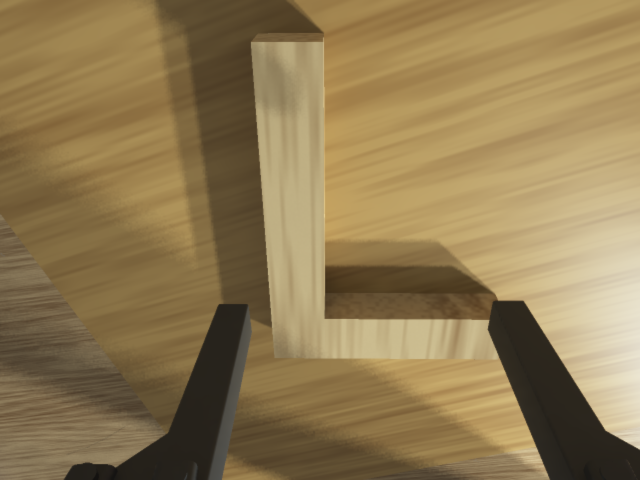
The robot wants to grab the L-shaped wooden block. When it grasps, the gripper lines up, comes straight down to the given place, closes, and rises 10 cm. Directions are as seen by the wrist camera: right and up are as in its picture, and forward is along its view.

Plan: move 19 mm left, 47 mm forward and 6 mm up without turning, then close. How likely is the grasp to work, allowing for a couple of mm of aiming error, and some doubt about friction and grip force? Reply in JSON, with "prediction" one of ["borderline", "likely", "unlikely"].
{"prediction": "borderline"}

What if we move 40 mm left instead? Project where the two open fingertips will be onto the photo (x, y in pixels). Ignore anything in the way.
(92, 318) and (330, 316)

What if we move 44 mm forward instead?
(268, 298) and (445, 296)

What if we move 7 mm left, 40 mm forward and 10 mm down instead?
(245, 329) and (427, 327)
